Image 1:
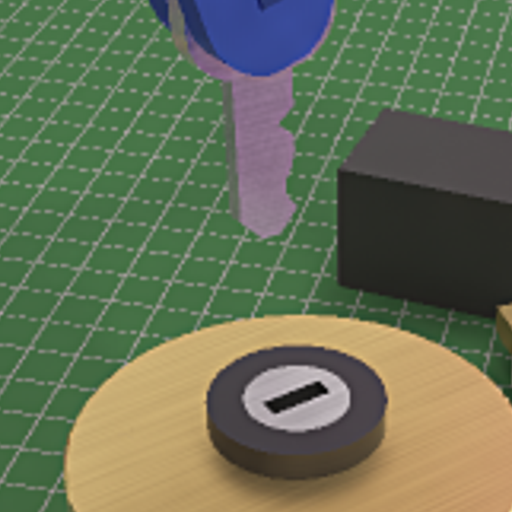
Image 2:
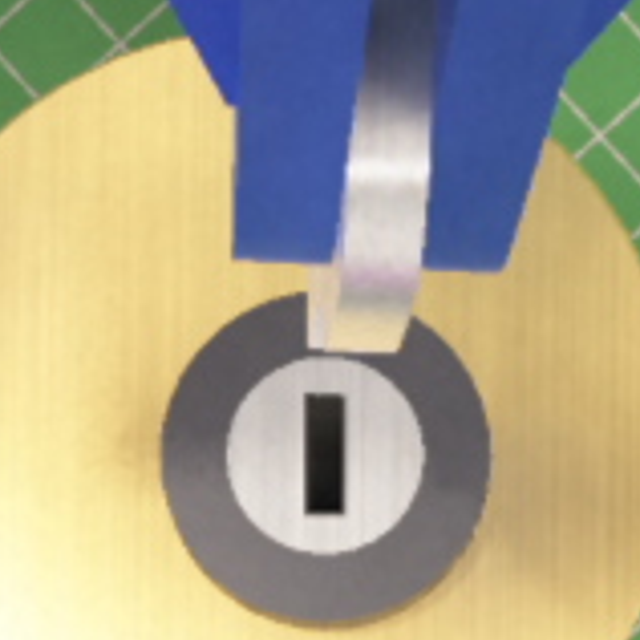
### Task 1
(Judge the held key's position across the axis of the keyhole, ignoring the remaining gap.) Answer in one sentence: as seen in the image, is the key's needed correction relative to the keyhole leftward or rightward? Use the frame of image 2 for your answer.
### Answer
Its needed correction is leftward.

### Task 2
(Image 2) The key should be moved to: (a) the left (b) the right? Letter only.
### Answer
a

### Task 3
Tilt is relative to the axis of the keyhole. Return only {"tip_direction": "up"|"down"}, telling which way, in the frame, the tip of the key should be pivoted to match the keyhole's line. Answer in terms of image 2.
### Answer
{"tip_direction": "down"}

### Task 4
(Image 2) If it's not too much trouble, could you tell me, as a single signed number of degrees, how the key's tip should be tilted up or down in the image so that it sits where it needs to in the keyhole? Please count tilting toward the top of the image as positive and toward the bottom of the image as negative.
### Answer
-2°

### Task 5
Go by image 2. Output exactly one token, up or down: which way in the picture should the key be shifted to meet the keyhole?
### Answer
down

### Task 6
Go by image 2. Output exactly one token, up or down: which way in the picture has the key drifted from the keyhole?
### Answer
up

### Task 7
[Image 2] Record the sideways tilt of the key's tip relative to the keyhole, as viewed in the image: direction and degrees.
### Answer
Left, 5°
